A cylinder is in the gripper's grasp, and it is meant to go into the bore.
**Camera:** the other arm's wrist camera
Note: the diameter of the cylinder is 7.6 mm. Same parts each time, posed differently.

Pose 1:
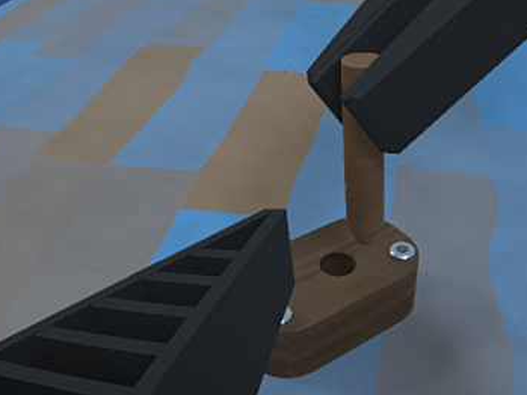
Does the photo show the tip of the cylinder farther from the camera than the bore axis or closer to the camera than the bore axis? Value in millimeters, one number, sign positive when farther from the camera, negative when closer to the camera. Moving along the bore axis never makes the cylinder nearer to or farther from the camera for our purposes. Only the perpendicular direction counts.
-1
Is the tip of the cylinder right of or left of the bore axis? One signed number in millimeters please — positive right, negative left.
6
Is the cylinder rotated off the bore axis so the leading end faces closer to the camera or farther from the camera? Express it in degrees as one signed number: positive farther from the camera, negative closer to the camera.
-1
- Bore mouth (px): [337, 264]
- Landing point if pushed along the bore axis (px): [364, 267]

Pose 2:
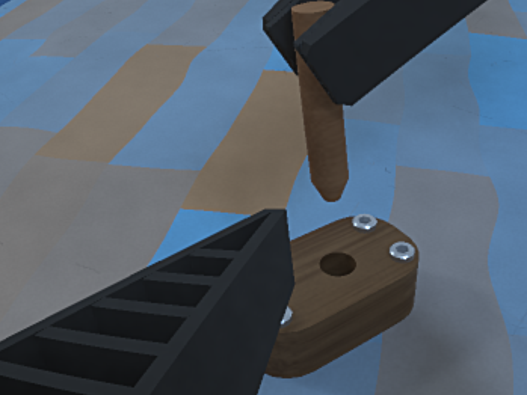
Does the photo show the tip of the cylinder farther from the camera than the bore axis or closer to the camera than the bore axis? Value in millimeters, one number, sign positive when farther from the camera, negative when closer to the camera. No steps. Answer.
2
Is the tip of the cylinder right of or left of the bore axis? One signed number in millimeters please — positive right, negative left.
-1
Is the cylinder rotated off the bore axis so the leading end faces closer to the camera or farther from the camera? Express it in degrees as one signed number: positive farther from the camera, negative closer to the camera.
-2
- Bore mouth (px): [337, 264]
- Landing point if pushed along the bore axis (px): [332, 258]

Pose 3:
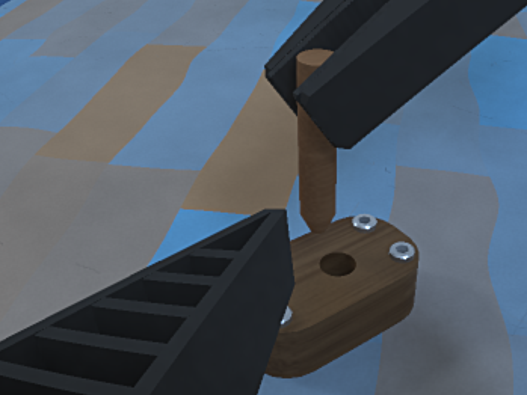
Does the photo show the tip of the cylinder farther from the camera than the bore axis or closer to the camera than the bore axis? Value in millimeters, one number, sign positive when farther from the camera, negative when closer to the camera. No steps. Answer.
4
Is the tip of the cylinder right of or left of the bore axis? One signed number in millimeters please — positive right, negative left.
-4
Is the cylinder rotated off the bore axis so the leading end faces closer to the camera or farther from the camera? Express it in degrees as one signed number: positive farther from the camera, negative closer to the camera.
1
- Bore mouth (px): [337, 264]
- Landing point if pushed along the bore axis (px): [318, 251]

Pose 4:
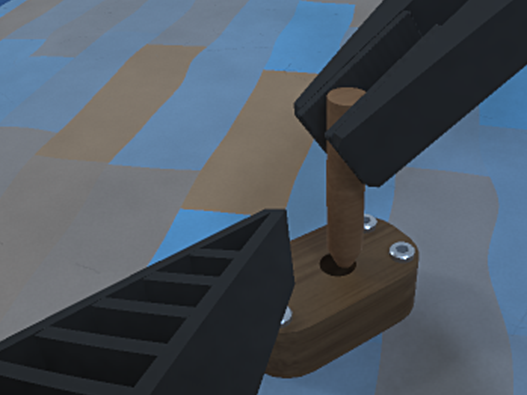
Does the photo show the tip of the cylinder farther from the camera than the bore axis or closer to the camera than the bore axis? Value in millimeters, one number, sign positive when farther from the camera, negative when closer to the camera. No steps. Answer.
0
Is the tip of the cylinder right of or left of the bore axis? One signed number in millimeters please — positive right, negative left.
1
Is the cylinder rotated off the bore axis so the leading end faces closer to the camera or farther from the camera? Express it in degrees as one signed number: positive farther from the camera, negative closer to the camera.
0
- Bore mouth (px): [337, 264]
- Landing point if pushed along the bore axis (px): [344, 262]

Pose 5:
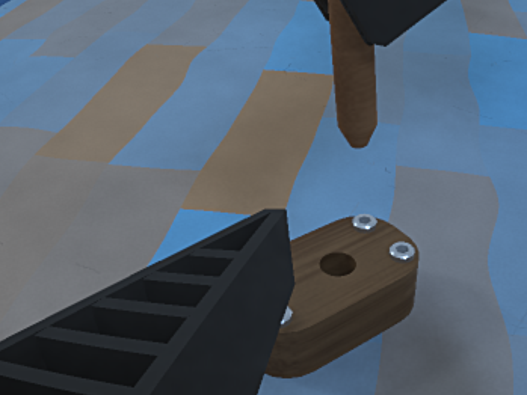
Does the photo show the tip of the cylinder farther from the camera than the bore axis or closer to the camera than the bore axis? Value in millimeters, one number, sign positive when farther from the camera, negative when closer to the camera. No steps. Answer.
3
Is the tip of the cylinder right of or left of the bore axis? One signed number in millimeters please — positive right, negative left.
4
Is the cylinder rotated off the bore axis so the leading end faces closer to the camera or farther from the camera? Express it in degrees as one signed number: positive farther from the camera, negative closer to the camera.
3
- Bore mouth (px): [337, 264]
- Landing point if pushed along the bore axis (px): [355, 255]

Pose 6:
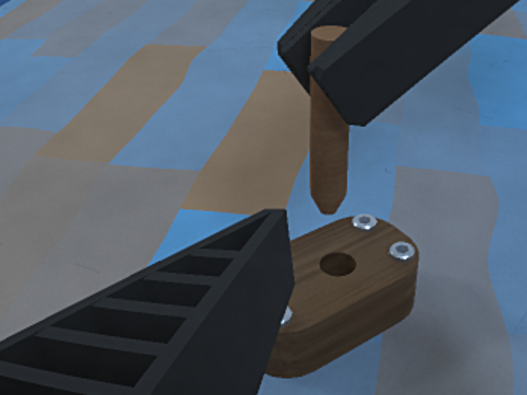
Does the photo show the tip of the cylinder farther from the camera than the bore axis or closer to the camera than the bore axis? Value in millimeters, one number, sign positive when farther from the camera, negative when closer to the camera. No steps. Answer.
5
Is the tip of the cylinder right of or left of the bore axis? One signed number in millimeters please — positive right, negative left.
-2
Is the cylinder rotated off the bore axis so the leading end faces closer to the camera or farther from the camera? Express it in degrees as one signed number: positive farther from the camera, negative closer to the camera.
1
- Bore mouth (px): [337, 264]
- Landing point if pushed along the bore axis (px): [328, 249]
